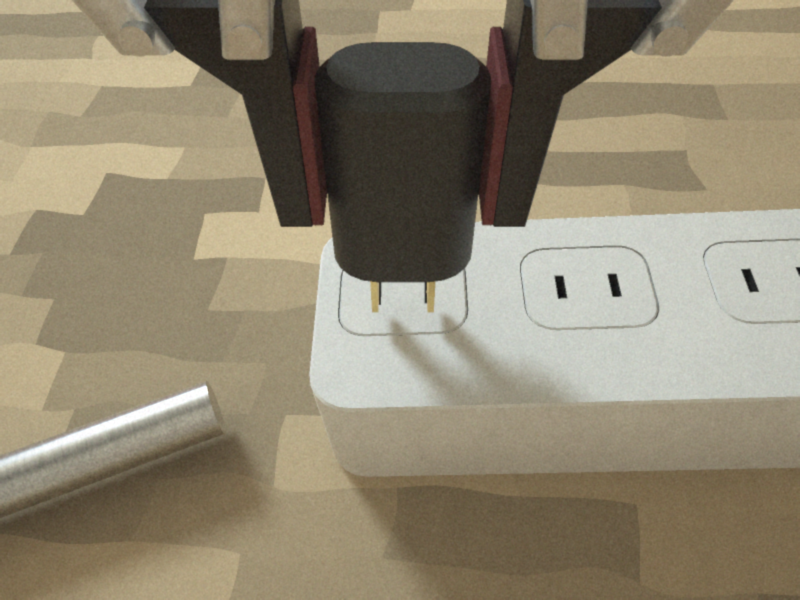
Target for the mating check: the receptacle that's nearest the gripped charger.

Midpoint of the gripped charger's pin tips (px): (402, 302)
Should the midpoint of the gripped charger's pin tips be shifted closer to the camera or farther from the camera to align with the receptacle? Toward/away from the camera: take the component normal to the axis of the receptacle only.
Farther
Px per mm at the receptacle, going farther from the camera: 3.3
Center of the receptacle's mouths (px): (402, 292)
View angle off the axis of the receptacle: 38 degrees
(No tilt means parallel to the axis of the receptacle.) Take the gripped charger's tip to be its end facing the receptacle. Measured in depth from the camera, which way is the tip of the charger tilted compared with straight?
Toward the camera
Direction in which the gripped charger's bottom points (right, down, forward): [0.00, 0.63, 0.78]
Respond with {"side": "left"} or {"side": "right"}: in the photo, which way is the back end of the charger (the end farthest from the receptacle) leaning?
{"side": "right"}
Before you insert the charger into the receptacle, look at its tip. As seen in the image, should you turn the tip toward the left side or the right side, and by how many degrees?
The right side, 4 degrees
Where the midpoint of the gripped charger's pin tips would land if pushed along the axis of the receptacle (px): (403, 312)
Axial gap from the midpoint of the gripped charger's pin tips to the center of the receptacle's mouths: 4 mm
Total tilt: 4 degrees
